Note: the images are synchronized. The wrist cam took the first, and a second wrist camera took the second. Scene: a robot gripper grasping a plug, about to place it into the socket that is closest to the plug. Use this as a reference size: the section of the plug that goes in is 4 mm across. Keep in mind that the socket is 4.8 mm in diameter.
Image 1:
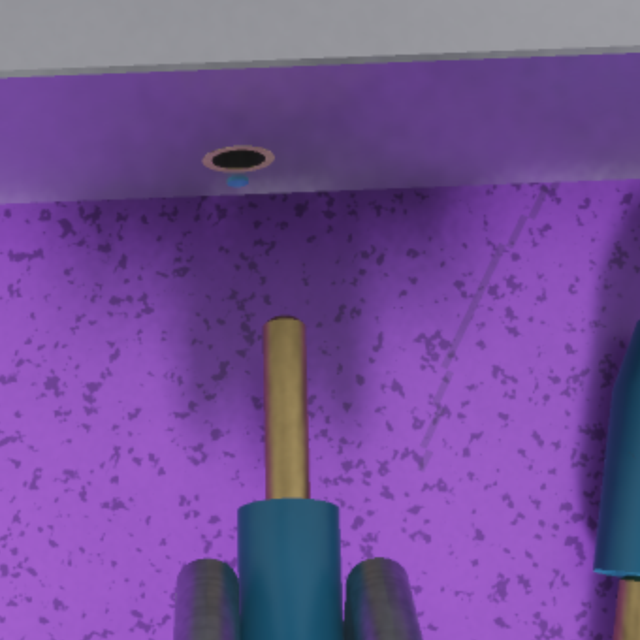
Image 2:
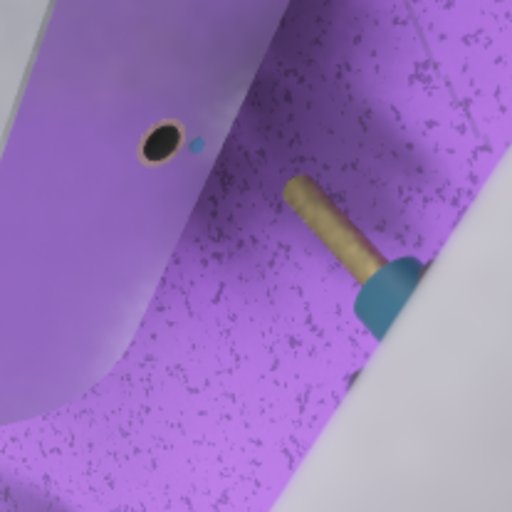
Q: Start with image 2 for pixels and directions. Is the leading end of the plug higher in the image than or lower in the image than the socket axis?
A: Higher

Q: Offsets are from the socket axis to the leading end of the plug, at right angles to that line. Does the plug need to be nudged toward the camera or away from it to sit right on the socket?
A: Toward it

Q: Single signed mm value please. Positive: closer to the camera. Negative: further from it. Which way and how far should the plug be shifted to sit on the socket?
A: 4

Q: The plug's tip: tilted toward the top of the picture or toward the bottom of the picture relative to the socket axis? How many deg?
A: 6° up

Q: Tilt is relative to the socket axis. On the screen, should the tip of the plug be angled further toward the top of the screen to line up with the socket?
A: No

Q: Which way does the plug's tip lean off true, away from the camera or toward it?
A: Away

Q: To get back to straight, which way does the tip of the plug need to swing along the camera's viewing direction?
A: Toward the camera
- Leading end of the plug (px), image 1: (284, 321)
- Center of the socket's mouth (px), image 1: (238, 159)
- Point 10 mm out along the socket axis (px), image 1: (243, 268)
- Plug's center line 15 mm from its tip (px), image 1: (287, 477)
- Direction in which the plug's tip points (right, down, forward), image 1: [0.00, -0.96, 0.29]
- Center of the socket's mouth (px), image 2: (161, 143)
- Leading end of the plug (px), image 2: (294, 185)
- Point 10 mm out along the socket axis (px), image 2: (220, 196)
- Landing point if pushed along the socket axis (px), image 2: (217, 117)
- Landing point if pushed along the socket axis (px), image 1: (277, 182)

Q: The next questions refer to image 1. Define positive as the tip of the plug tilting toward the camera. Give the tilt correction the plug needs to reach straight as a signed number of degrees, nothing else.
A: 9

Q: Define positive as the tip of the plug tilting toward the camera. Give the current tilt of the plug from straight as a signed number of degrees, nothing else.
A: -9
